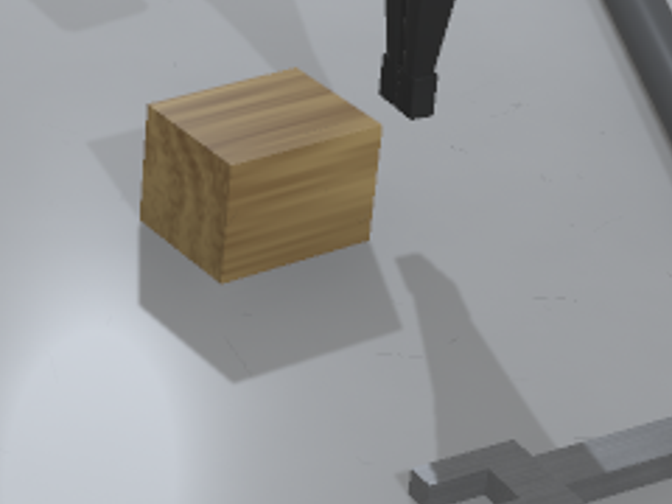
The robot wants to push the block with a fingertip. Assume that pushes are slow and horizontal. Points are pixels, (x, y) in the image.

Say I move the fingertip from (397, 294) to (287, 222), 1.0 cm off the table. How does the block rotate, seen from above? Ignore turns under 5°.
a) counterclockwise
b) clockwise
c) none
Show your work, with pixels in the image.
In the image, it goes mostly left.
The center of mass is at (259, 173). Projected to the push's height, it's at (256, 202).
The push's line passes through the center of mass.
Pushing left, through the center of mass, slides it with almost no turn.
Answer: c
